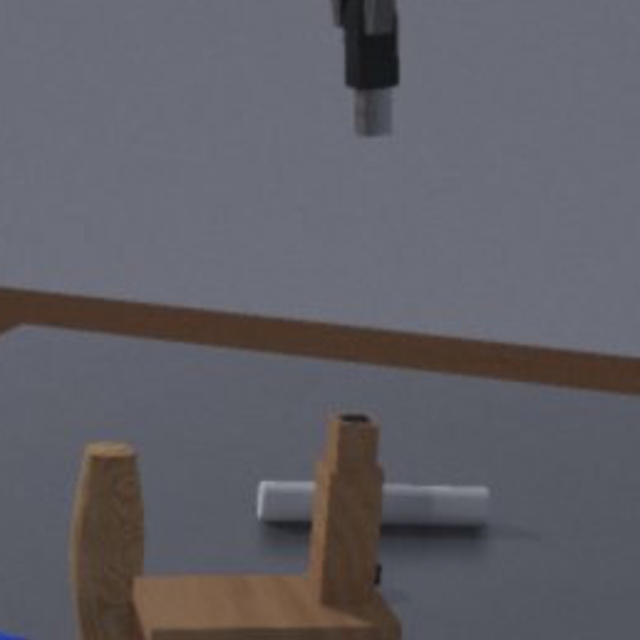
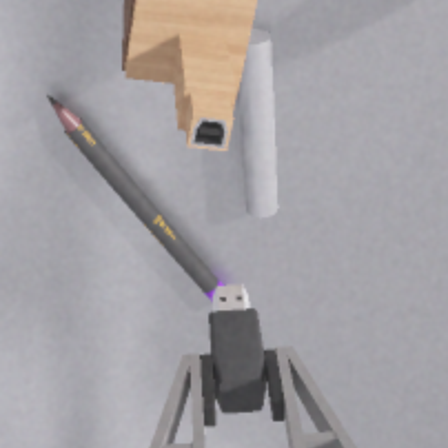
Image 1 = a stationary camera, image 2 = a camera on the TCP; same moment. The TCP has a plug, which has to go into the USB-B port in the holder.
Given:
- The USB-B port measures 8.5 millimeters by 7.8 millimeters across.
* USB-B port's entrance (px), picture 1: (354, 418)
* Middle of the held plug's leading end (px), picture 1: (372, 134)
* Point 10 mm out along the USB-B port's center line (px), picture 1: (357, 383)
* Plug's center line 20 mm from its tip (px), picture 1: (371, 54)
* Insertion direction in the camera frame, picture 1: [-0.05, 0.93, 0.36]
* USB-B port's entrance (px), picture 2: (210, 132)
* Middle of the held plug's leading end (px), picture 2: (230, 298)
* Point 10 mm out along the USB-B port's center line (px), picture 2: (212, 150)
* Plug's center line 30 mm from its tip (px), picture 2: (239, 382)
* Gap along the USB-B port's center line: 76.3 mm
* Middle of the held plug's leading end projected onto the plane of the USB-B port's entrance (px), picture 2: (205, 126)
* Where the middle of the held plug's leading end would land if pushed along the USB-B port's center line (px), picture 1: (349, 420)
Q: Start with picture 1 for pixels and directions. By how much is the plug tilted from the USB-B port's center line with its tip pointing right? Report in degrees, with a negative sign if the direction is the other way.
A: 6
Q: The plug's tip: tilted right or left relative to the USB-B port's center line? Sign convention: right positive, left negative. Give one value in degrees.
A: 6
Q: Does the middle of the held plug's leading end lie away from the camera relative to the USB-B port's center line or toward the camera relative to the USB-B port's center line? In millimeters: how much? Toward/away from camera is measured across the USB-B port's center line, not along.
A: Toward, 2.1 mm
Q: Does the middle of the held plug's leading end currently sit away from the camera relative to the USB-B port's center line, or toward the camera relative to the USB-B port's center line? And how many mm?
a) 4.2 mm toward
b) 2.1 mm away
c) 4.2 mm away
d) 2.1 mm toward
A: d
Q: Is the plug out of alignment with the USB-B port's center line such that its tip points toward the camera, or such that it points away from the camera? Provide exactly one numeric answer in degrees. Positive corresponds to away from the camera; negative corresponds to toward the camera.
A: 5
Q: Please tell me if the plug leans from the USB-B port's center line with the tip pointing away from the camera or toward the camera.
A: Away
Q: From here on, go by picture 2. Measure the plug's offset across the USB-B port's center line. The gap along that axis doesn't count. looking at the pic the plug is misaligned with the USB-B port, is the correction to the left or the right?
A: to the right
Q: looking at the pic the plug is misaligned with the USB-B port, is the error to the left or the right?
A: to the left
